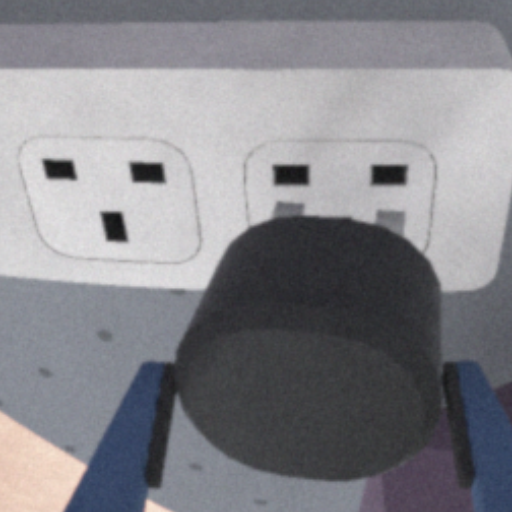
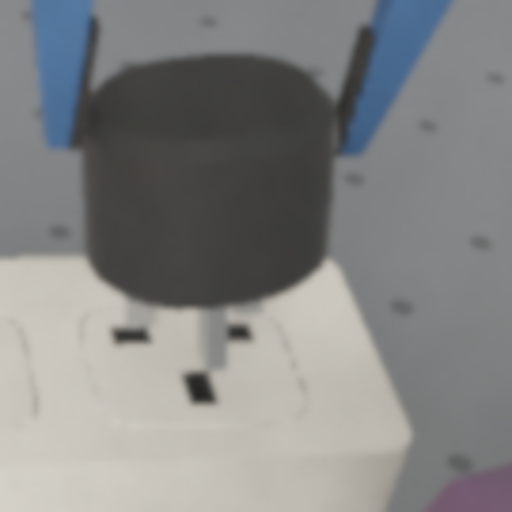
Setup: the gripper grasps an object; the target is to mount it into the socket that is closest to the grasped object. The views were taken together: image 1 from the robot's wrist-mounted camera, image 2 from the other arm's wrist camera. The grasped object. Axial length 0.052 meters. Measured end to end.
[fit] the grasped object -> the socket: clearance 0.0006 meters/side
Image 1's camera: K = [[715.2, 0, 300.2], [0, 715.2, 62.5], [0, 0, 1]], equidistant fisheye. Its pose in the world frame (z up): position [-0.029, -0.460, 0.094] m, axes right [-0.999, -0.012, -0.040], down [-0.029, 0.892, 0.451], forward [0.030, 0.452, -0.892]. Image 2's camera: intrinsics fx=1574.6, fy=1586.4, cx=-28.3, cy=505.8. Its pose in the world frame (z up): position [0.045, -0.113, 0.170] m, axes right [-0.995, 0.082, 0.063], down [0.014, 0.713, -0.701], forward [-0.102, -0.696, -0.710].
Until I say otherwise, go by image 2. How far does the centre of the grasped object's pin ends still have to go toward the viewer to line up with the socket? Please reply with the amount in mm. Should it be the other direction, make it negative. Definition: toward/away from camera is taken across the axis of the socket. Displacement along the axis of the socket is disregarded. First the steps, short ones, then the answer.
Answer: Image 2: tip at x=203, y=341, socket at x=191, y=363
Image 1: tip at x=339, y=249, socket at x=339, y=208
Let g be the gap along the axis, d the offset away from image 2's camera, and s the offset to the right in image 2
s ≈ 1.4 mm
In image 2 it looks 4.7 mm out along the axis: 0.78 g + 0.63 d = 4.7
In image 1 it looks 9.3 mm out along the axis: 0.62 g - 0.73 d + 0.28 s = 9.3
Solving: g = 9.4 mm, d = -4.2 mm
=> -4.2
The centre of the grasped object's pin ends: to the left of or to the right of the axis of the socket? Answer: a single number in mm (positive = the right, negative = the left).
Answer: 1.4
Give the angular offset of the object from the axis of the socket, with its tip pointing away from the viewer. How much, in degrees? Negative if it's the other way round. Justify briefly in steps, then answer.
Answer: If it were straight, the object would be seen about 52° from end-on
It's seen about 58° from end-on
Its back end leans 58 - 52 = 6° away from the viewer, so its tip points toward the viewer
=> -6
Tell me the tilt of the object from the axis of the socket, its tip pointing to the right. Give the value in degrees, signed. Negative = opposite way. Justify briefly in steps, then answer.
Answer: Tip at x=203, y=341
50 mm back along its center line: x=206, y=103
If it were straight, that would be at x=250, y=121
The difference has a component of 46.8 px to the left
At about 5.63 px/mm, that's 46.8 / 5.63 = 8.3 mm
Its back end leans asin(8.3 / 50) = 10° that way, so its tip points to the right
=> 10
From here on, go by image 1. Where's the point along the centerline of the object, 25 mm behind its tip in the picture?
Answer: x=324, y=317
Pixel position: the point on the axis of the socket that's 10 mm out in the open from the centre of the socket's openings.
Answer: x=340, y=236
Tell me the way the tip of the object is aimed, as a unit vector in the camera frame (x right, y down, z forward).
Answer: [0.16, -0.31, 0.94]
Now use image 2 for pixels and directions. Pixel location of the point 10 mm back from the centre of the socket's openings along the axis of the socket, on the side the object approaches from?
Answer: x=199, y=325
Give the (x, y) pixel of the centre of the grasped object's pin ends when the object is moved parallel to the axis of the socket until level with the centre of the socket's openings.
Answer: x=195, y=377
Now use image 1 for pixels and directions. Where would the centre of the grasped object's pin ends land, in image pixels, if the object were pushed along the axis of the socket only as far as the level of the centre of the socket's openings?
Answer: x=339, y=223
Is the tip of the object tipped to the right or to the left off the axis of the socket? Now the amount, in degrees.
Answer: right, 7 degrees
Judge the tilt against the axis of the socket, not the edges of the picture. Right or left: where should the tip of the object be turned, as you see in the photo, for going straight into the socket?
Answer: left
